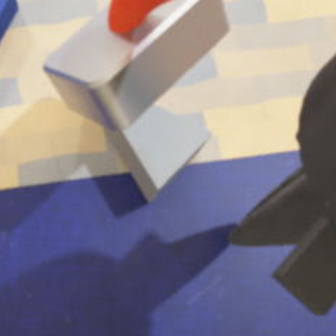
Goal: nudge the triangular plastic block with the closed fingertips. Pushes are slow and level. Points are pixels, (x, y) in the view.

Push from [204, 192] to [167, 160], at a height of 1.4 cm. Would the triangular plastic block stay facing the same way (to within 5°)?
Yes
